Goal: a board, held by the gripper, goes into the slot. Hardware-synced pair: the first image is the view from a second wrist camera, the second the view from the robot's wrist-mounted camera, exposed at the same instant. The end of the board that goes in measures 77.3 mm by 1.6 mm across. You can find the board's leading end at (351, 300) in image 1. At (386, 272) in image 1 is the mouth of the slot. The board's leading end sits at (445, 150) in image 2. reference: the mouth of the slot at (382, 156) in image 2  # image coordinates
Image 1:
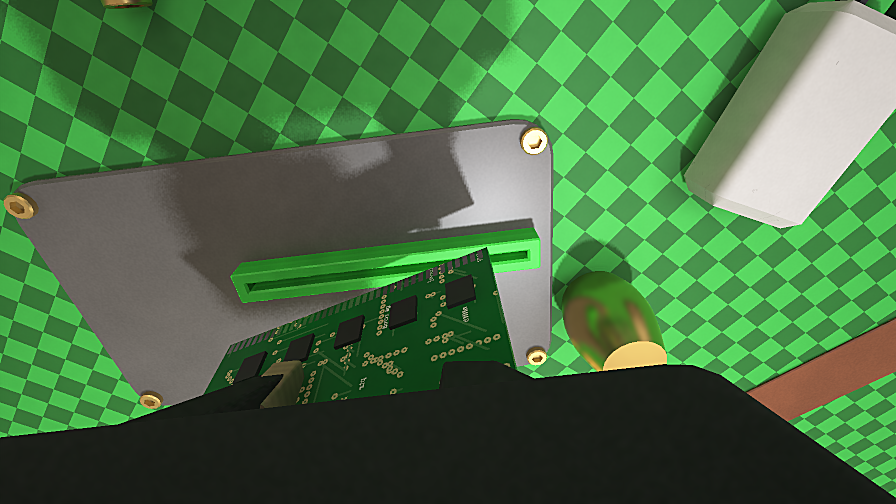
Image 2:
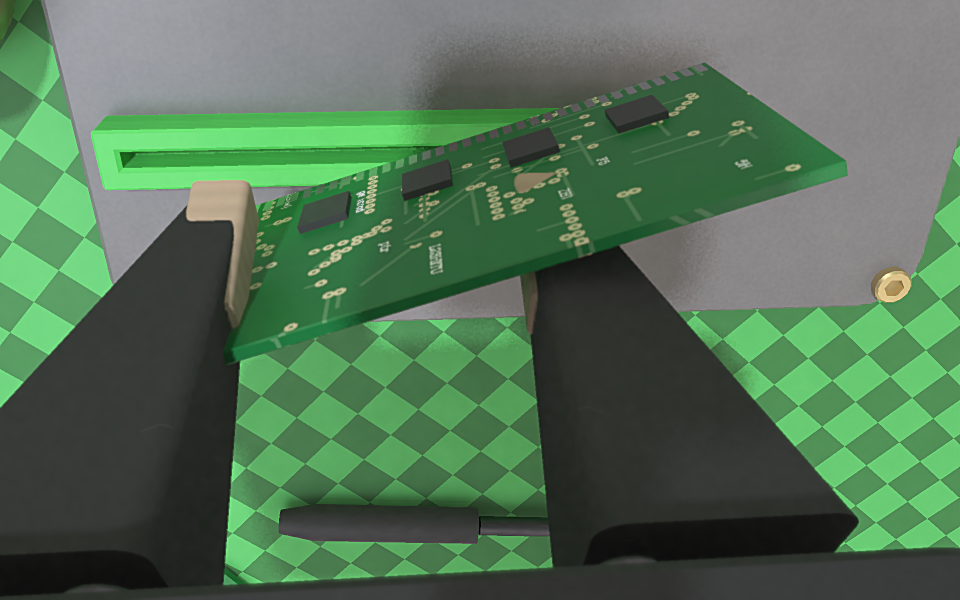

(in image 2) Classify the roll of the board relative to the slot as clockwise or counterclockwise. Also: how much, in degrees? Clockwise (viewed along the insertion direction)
17 degrees counterclockwise
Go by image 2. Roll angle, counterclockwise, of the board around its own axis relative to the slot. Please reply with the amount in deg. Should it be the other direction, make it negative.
17
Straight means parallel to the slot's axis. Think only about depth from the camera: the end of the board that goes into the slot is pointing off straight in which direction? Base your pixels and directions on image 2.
Away from the camera
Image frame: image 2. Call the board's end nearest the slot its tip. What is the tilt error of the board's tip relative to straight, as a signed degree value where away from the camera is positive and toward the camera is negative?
+4°
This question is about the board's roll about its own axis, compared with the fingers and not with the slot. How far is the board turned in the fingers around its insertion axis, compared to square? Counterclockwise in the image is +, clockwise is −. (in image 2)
17°
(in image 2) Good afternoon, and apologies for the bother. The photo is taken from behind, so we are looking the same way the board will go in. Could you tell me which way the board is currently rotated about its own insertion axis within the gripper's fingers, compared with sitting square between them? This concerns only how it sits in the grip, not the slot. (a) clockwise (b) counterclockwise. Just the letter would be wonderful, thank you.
b
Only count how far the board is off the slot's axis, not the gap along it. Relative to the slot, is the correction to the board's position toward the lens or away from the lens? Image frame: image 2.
Away from the lens
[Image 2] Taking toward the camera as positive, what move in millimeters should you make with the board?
-4 mm
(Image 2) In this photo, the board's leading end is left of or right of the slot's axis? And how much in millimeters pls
9 mm right
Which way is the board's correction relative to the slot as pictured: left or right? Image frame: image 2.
Left
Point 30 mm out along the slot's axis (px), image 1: (373, 347)
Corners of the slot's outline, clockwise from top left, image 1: (248, 284), (525, 251), (525, 259), (252, 292)
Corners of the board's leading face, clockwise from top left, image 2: (204, 221), (692, 65), (694, 76), (209, 230)
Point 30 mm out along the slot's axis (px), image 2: (375, 247)
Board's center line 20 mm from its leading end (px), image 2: (451, 199)
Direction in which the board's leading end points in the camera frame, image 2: [-0.07, -0.46, 0.89]
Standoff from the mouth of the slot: 7 mm
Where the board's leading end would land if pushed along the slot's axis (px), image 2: (443, 133)
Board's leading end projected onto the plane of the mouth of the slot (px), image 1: (355, 286)
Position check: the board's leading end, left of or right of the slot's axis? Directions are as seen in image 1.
Left
